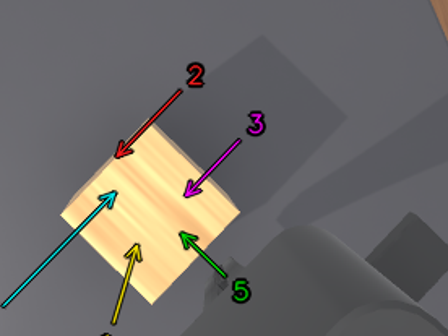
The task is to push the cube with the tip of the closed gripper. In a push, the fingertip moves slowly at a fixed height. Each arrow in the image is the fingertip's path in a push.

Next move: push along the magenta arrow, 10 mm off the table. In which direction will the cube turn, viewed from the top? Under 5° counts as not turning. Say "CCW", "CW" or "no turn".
CW
